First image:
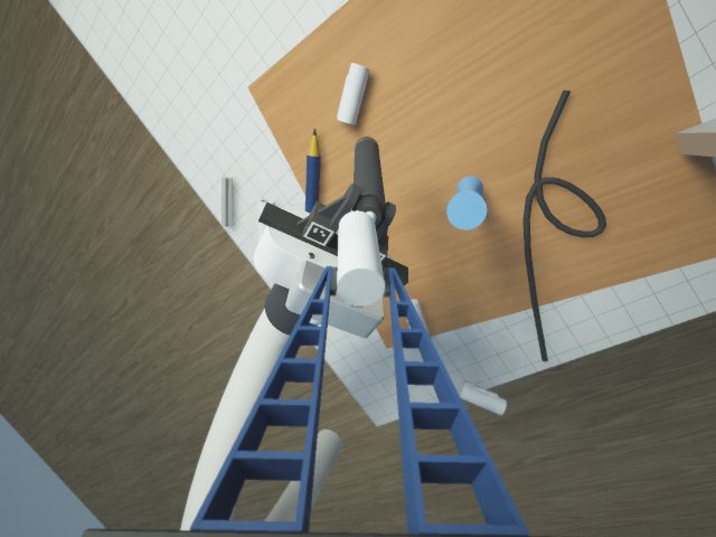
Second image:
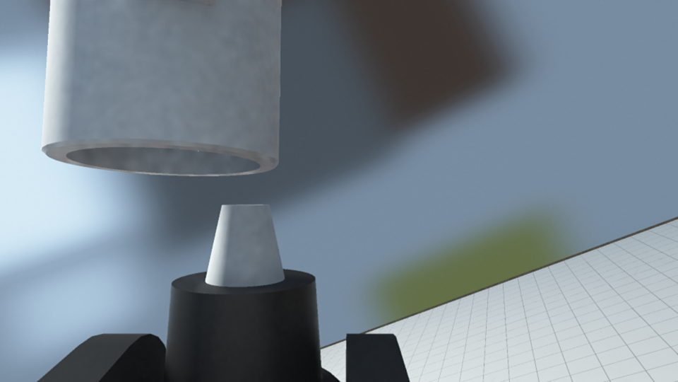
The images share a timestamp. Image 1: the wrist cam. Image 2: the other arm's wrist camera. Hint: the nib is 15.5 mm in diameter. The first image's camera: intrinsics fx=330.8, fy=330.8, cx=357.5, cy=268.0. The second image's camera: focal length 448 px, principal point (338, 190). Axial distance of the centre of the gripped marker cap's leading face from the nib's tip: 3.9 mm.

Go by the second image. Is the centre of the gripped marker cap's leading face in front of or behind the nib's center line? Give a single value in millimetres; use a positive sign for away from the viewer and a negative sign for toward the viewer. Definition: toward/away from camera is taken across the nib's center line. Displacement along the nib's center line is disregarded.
-1

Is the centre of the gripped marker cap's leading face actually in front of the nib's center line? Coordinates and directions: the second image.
yes

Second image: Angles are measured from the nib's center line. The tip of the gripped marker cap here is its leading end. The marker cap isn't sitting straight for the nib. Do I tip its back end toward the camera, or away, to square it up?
Toward

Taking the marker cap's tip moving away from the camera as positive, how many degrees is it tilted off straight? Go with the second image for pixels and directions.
-4.1°
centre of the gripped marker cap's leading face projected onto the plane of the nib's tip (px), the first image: (357, 223)

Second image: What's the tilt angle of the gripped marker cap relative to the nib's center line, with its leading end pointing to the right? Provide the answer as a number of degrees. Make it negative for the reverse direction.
-1.4
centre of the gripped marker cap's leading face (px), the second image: (170, 163)
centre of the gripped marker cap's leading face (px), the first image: (357, 227)
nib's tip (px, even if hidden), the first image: (369, 224)
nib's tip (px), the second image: (245, 204)
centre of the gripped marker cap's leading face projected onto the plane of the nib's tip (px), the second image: (169, 205)
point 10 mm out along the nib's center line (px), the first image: (370, 233)
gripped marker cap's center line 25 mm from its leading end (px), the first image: (358, 251)
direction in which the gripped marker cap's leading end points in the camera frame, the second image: [0.00, 1.00, -0.09]
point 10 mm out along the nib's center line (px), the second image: (246, 105)
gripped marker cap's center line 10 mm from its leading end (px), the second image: (173, 58)

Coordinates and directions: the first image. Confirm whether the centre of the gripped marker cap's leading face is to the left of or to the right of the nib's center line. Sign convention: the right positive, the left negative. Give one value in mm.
-7
